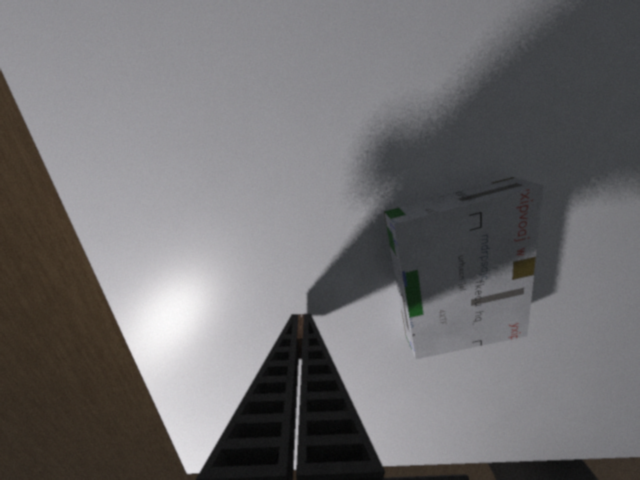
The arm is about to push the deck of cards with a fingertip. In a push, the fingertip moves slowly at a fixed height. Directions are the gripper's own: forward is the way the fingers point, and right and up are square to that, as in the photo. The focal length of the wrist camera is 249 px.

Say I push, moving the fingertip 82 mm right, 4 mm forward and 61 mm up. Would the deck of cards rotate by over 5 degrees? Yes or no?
Yes
